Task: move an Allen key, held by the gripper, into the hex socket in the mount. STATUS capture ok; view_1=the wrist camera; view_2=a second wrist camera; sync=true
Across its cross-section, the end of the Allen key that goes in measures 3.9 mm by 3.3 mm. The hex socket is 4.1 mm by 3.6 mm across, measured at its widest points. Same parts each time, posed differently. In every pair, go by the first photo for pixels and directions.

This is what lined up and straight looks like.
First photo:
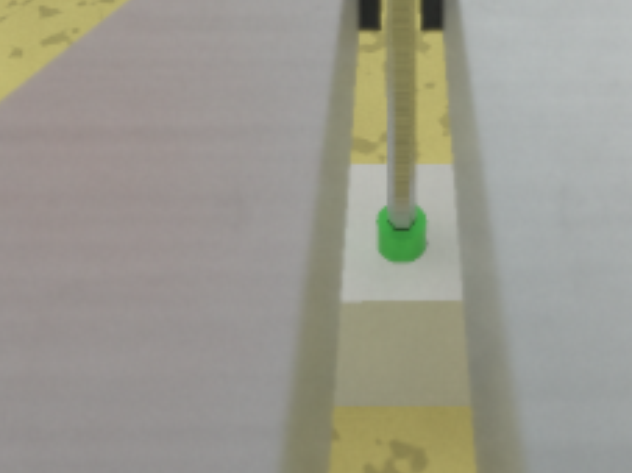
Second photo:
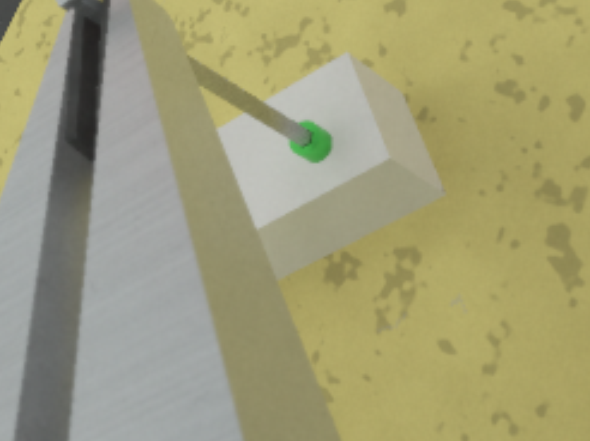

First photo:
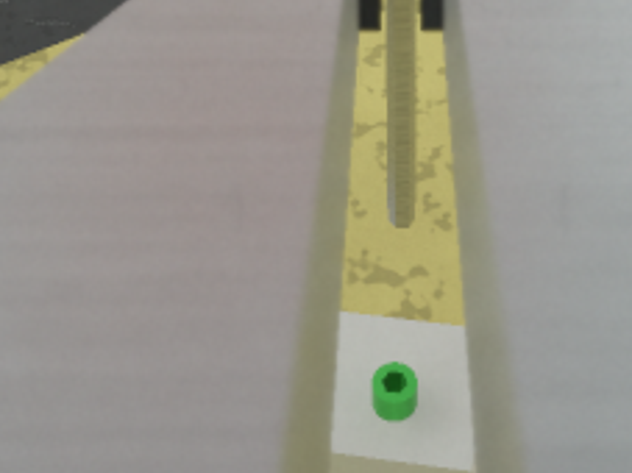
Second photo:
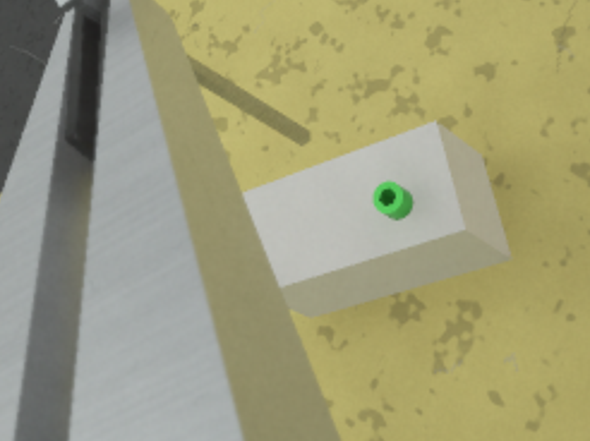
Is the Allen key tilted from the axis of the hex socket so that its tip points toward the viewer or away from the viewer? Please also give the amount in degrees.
0°
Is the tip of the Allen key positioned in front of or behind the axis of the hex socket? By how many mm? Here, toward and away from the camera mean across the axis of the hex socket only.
0.7 mm behind
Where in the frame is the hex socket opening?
(394, 382)
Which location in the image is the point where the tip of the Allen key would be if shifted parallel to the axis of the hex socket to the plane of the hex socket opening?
(401, 378)
